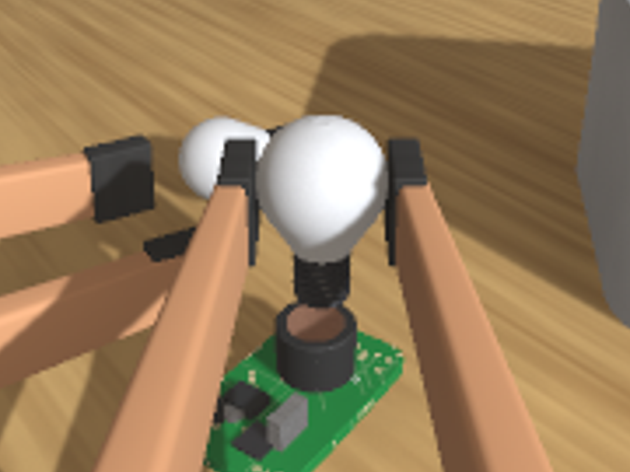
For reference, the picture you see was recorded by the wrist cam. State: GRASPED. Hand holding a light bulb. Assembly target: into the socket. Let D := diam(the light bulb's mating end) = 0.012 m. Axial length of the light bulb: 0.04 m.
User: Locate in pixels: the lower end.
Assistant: [321, 292]
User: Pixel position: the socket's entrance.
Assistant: [315, 322]
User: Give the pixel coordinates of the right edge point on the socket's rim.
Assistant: [345, 322]
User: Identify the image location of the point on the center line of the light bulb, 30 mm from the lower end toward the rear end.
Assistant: [321, 167]
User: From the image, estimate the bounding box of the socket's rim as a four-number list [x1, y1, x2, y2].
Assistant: [286, 303, 344, 341]
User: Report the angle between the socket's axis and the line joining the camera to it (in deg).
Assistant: 49.4°
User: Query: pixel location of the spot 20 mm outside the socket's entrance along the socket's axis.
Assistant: [315, 247]
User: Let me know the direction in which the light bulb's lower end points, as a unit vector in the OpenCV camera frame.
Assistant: [0.00, 0.90, 0.43]
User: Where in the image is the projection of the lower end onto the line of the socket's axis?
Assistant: [315, 286]
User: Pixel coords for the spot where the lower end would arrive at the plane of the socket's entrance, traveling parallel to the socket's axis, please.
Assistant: [321, 328]
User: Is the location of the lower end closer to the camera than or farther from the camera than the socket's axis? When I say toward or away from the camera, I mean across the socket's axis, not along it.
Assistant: Closer
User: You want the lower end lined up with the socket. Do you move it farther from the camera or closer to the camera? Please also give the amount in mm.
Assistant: Farther, 2.1 mm
